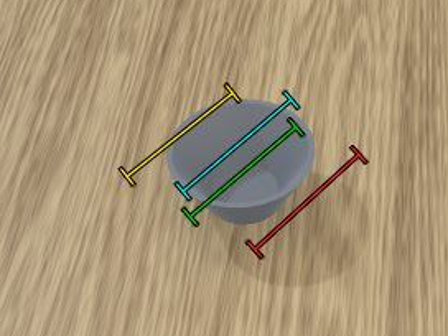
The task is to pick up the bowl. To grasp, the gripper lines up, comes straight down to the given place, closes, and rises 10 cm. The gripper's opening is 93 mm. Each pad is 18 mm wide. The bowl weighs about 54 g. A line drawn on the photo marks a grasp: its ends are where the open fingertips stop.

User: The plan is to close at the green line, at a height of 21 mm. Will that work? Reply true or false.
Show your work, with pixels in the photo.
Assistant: Open fingertips: [190, 216] and [295, 127]
Way in: clear.
The fingers overlap it by 18 mm from their tips.
Width at the pads: 85 mm
Once gripped, the pads press on it head-on.
Weight: about 54 g
Center of mass: [243, 174], 1 mm horizontally from the middle of where it's gripped
The pads can hold that.
Answer: true
